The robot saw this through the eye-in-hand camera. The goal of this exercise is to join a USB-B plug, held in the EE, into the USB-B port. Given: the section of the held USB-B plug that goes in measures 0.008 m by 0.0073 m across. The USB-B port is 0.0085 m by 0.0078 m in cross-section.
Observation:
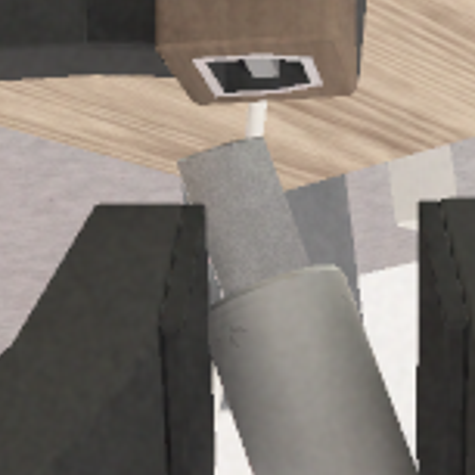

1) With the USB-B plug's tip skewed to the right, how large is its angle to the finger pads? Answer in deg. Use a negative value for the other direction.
-19
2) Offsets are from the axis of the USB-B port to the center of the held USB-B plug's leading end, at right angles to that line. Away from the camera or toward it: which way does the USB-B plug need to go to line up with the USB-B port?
away
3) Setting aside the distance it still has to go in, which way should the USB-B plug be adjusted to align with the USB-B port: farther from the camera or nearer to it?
Farther
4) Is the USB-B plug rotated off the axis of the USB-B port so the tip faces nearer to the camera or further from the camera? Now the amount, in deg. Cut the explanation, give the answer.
further, 2°
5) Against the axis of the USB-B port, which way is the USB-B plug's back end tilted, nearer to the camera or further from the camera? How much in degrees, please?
nearer, 2°
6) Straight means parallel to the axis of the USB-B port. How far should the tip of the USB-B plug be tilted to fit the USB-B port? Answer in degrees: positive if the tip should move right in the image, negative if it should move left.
+19°
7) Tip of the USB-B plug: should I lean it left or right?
Right.
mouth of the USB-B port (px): (260, 74)
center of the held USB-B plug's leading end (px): (221, 159)
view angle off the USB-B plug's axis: 73°
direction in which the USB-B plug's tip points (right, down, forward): [-0.33, -0.91, 0.24]
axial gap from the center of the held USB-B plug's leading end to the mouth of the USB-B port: 7.8 mm
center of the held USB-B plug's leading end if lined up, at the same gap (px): (261, 163)
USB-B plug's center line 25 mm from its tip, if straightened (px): (223, 465)
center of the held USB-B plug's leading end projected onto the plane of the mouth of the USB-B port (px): (221, 69)
